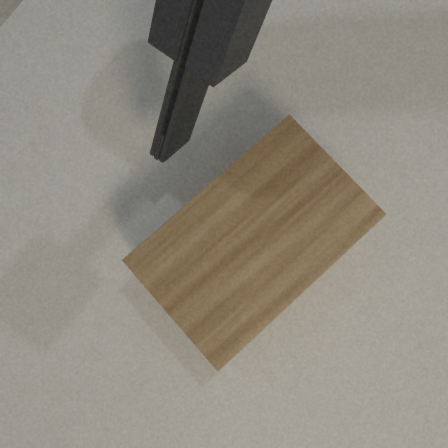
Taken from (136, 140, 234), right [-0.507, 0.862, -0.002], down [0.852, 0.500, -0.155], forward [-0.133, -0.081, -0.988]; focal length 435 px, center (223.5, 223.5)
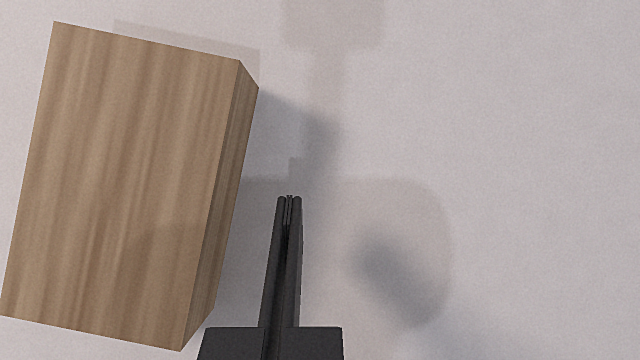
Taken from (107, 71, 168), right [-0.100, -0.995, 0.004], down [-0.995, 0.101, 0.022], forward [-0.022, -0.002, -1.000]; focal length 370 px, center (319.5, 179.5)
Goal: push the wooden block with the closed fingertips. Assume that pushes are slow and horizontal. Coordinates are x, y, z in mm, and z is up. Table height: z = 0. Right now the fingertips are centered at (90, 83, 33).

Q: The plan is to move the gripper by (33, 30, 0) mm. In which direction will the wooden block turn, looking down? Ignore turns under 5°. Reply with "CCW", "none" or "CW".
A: CCW
